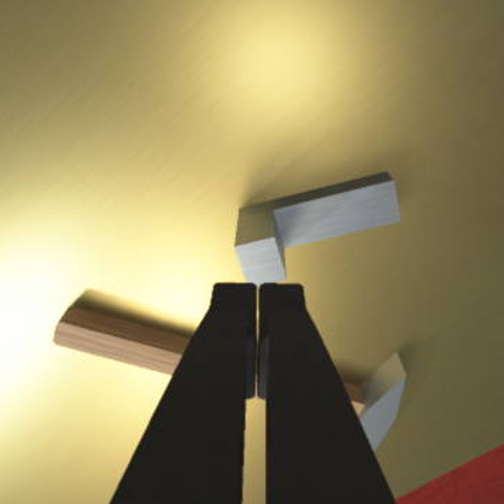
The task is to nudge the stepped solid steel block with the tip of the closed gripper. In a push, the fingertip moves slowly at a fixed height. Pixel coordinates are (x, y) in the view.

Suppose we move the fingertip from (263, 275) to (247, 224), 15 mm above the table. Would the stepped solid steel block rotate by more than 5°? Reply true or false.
true
